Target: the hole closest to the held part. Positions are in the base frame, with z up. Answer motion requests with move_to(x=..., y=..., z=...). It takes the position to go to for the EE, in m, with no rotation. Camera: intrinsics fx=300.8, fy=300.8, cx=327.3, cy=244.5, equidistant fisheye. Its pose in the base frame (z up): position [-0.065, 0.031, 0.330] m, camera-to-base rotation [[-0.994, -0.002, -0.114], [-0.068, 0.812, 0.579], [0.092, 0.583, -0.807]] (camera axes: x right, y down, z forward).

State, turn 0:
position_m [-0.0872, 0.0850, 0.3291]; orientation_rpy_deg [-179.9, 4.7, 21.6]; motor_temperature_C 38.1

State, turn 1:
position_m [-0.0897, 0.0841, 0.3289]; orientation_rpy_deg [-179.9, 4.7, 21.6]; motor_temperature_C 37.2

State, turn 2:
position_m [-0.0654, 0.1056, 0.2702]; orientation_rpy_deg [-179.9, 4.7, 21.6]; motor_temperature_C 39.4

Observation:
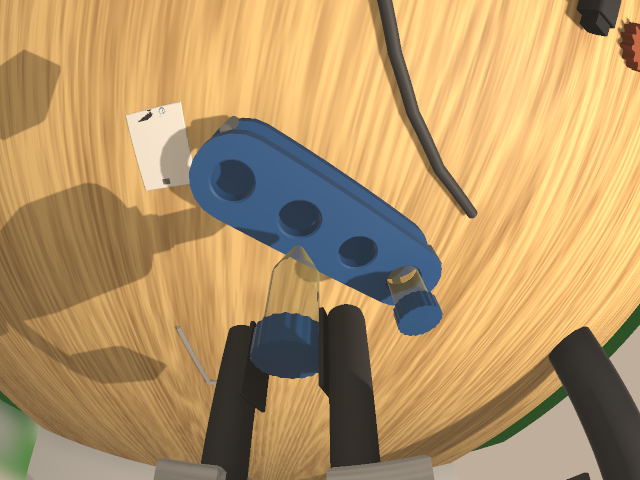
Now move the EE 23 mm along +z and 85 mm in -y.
move_to(x=-0.0654, y=0.0206, z=0.2932)

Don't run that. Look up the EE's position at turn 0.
[-0.0872, 0.0850, 0.3291]

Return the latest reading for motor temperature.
39.4 C
